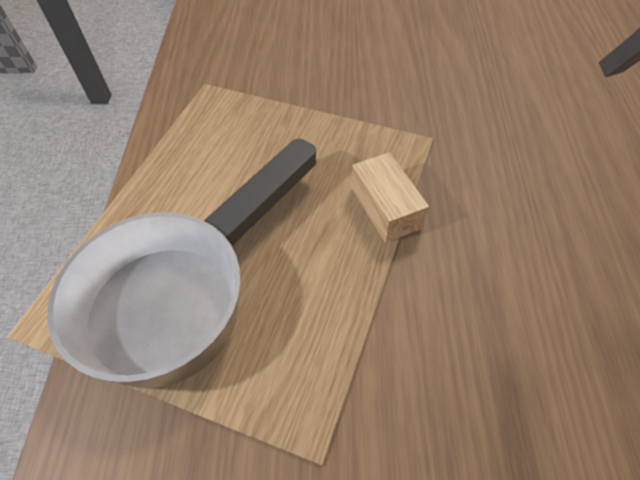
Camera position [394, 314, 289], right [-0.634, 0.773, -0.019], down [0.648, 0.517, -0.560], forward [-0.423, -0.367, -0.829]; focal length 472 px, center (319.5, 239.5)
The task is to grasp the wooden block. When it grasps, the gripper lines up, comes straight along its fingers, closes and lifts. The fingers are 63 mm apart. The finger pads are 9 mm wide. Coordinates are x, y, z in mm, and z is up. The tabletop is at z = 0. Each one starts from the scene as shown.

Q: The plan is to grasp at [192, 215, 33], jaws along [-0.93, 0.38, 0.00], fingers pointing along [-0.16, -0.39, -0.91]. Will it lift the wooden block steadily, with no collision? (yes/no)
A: no

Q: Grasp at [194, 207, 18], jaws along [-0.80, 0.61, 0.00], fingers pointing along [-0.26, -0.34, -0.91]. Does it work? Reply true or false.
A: true
